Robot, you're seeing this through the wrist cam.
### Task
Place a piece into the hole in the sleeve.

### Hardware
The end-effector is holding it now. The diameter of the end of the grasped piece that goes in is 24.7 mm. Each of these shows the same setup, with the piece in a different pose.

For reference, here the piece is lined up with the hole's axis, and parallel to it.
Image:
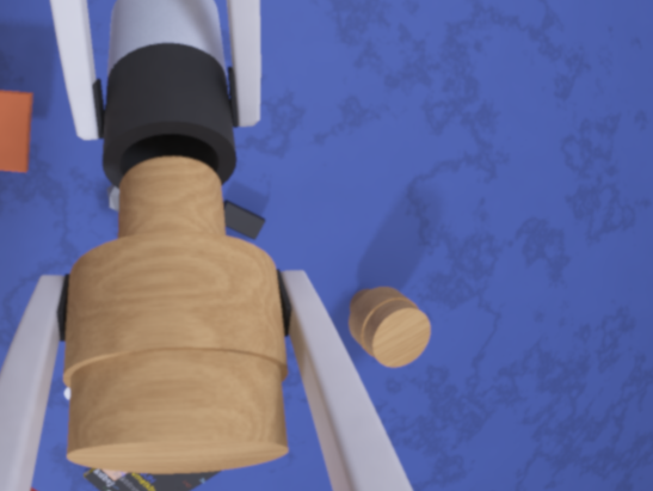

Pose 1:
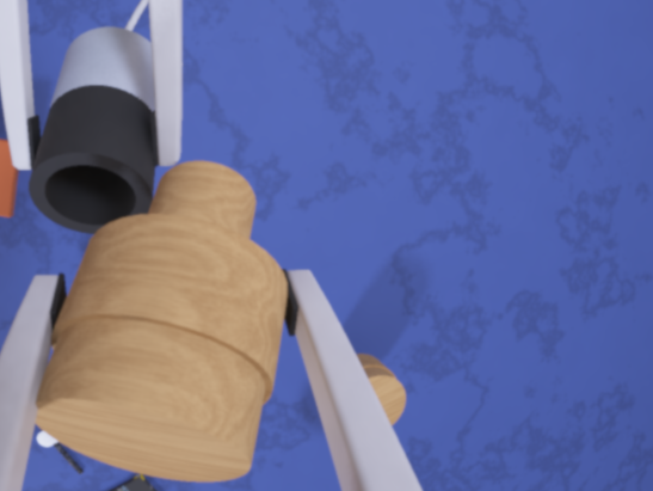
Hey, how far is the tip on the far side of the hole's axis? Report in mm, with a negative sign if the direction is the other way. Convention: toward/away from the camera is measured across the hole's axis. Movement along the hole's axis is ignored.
-12.2
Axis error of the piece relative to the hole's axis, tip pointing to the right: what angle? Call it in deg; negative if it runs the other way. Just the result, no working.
10.7
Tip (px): [207, 194]
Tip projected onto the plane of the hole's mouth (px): [207, 177]
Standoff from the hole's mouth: 5.9 mm

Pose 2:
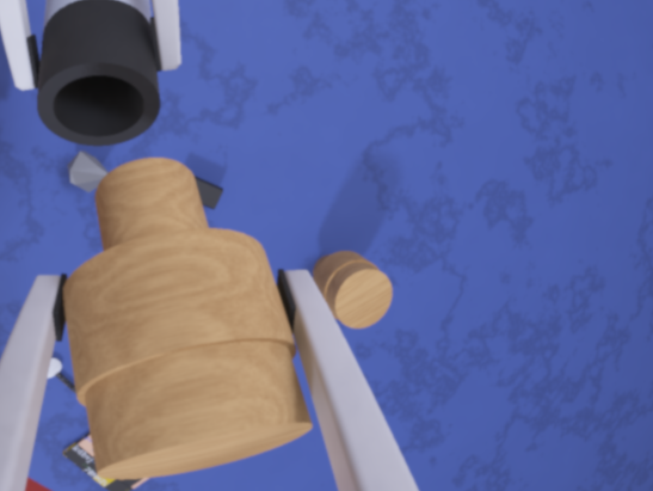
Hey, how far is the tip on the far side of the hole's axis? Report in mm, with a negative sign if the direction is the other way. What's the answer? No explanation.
-0.4
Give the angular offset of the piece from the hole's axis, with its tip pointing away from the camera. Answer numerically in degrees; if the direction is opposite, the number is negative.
0.2
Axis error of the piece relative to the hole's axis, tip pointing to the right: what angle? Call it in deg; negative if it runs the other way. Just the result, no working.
-6.8
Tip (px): [144, 187]
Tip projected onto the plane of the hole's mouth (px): [138, 104]
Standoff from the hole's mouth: 27.1 mm

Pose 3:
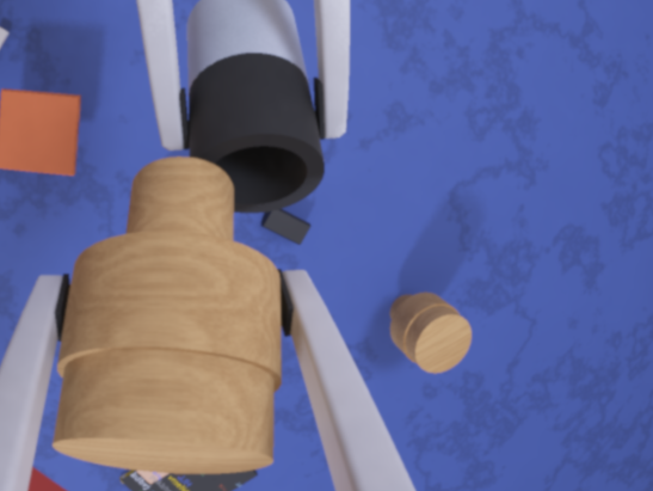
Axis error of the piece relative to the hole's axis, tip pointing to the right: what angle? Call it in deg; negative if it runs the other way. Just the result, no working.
3.3
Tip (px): [182, 185]
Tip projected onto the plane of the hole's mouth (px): [182, 177]
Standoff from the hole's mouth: 2.6 mm

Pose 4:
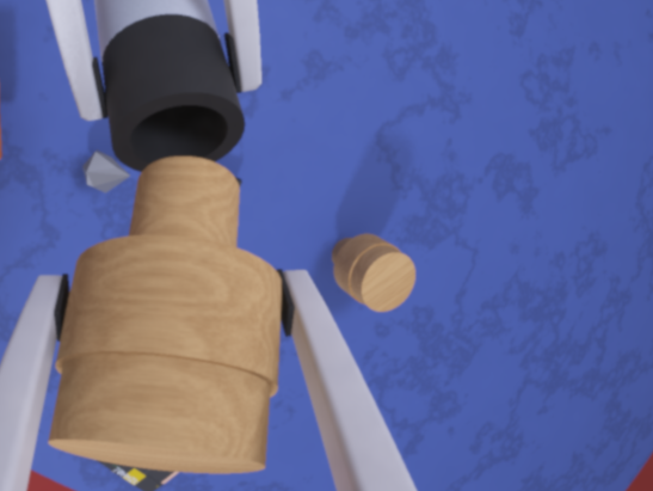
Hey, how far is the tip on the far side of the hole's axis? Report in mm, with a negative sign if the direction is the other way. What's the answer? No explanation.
3.4
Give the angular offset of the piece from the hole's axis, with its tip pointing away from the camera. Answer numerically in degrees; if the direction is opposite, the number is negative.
2.8
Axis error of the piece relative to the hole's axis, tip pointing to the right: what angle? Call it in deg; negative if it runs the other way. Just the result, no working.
15.2
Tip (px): [188, 184]
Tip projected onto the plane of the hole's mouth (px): [180, 144]
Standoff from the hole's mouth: 11.9 mm

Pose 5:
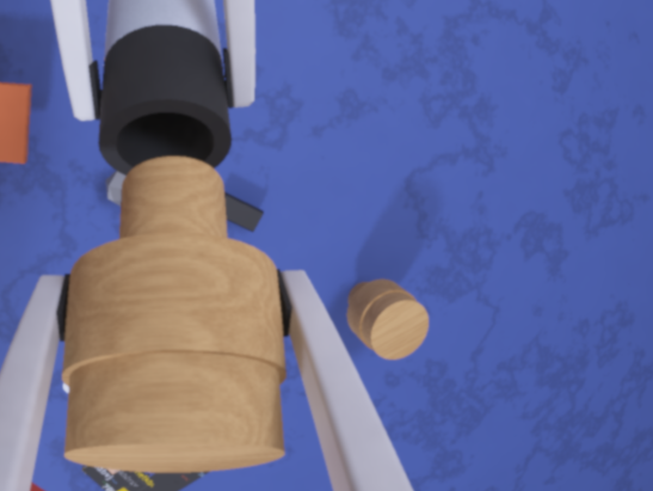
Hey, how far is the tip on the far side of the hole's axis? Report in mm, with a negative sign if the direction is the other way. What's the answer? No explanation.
1.8
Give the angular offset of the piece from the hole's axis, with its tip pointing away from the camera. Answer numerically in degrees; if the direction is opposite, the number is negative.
-0.8
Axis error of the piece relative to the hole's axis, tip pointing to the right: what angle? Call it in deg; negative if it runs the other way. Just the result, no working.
1.1
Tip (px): [172, 185]
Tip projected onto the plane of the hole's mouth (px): [171, 149]
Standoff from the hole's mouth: 11.2 mm

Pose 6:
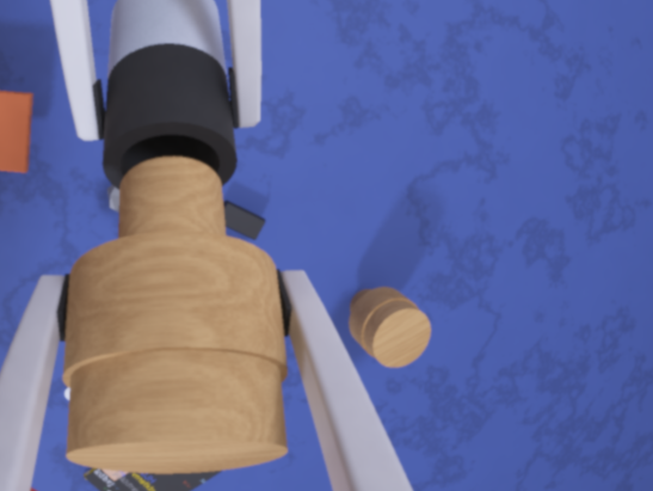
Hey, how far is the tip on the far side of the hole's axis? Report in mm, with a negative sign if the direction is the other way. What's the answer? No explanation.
0.0
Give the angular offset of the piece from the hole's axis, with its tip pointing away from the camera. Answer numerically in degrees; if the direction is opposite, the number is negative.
0.0
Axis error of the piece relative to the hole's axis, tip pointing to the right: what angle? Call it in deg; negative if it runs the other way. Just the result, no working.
0.2
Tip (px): [170, 186]
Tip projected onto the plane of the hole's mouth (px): [170, 166]
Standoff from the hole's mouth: 6.0 mm

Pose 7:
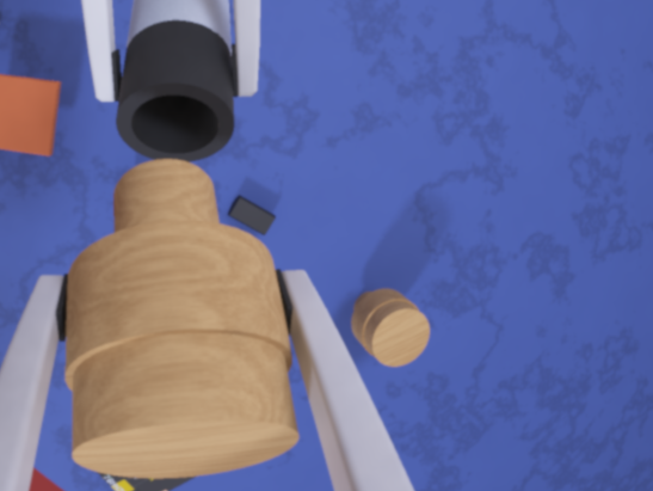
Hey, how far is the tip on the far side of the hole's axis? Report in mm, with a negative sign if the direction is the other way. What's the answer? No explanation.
-6.0
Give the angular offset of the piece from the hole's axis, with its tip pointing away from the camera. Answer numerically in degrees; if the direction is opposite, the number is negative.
3.9
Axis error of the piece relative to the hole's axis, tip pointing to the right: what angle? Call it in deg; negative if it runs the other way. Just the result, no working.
-6.7
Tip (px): [163, 191]
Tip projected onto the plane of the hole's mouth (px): [168, 111]
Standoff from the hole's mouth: 27.2 mm
